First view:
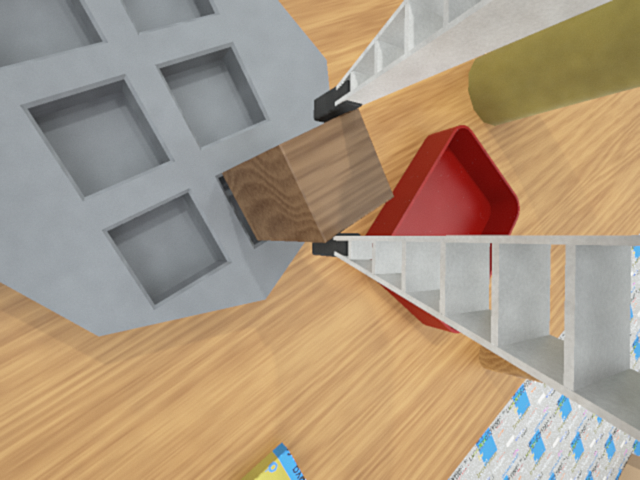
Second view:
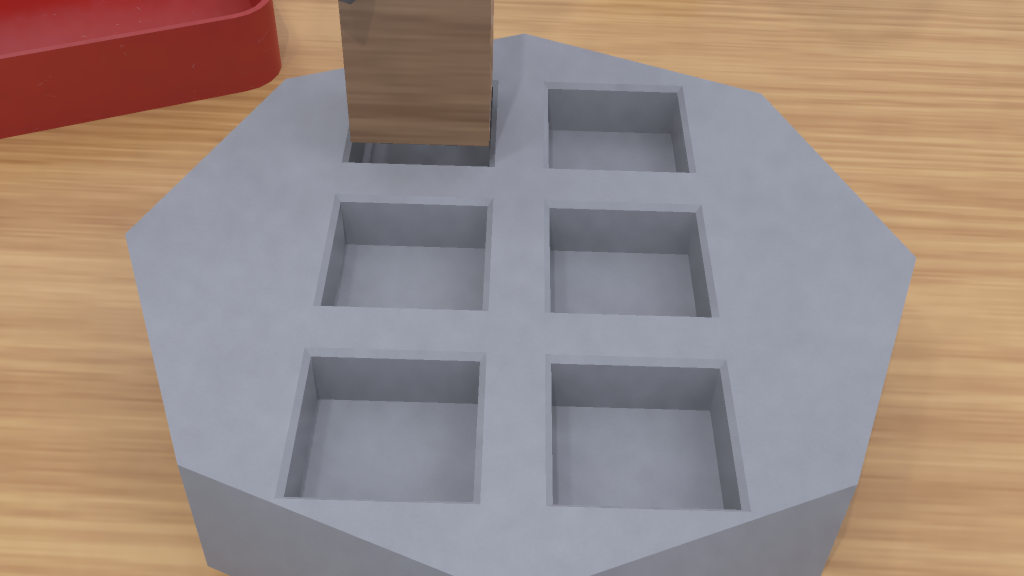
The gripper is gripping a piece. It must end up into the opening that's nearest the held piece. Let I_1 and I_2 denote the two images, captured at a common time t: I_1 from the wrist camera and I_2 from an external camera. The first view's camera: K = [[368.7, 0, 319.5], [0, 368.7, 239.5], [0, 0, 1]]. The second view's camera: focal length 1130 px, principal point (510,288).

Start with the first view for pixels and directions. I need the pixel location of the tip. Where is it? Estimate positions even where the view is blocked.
(270,191)

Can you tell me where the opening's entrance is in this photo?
(268,195)

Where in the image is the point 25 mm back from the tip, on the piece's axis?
(290,186)

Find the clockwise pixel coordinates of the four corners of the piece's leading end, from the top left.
(222,173), (282,145), (311,206), (257,238)

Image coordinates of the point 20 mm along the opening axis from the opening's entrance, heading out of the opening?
(283,191)

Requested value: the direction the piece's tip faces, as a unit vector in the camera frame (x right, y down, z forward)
[-0.52, -0.01, 0.86]

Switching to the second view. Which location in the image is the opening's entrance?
(423,119)

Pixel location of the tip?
(424,105)

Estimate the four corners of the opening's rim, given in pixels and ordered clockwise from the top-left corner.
(363,78), (493,82), (489,163), (347,159)

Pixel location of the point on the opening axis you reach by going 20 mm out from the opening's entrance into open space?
(421,62)

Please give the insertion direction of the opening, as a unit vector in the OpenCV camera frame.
[-0.03, 0.71, 0.70]

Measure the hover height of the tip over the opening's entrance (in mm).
7

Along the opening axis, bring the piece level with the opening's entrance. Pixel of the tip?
(425,124)

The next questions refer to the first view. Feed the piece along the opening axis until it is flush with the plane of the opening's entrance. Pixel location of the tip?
(265,192)

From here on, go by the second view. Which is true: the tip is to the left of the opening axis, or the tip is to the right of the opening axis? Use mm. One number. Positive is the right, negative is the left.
0

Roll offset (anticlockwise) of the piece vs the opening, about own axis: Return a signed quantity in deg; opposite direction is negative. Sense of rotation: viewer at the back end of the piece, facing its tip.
0

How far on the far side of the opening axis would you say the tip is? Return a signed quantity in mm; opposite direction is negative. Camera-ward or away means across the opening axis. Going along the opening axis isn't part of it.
-2

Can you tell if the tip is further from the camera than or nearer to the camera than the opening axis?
nearer

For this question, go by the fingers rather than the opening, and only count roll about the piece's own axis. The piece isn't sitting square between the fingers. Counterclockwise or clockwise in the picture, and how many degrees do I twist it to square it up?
Clockwise, 30°

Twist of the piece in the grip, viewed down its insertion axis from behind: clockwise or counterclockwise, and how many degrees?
Counterclockwise 30°

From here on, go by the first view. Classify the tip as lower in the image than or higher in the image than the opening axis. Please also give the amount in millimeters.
2 mm higher

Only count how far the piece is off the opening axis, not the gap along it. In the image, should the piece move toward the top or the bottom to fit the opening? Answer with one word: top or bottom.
bottom
